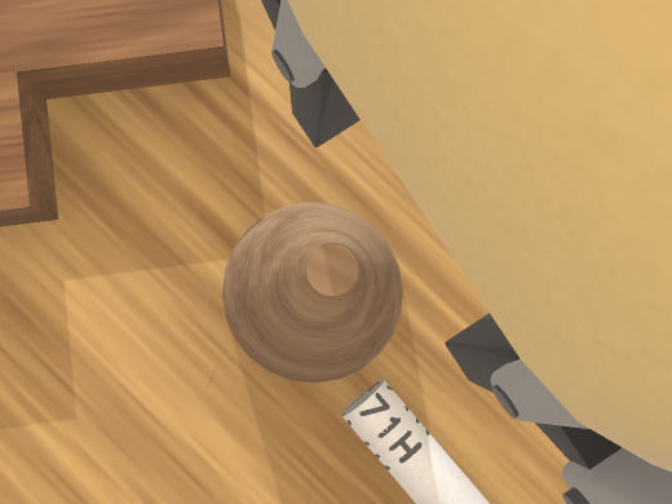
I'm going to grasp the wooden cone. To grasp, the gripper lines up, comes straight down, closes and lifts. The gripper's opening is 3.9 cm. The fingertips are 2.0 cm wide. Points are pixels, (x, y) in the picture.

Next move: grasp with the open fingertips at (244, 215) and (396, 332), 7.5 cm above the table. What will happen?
It's held firmly, and lifts cleanly.
